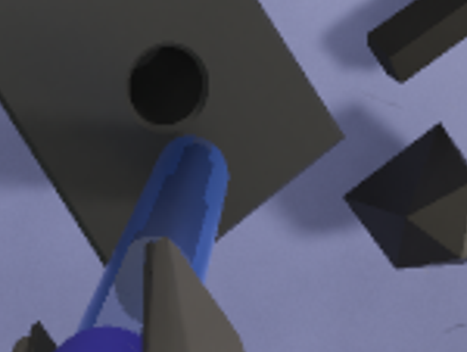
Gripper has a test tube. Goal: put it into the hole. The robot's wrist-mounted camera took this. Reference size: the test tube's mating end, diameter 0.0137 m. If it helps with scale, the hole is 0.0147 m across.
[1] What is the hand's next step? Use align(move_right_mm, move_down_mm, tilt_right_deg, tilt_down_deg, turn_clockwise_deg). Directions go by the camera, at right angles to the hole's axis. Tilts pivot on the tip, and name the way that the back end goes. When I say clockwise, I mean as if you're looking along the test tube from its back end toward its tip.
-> align(-4.2, -14.8, 19, 4, 0)
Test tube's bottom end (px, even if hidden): (192,172)
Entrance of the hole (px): (166,87)
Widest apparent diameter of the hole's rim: 80 px
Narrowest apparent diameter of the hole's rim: 73 px
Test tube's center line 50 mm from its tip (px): (155,278)
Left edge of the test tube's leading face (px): (160,172)
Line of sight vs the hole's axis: 20°
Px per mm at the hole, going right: 5.1
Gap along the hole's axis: 3 mm
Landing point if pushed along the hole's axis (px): (188,166)
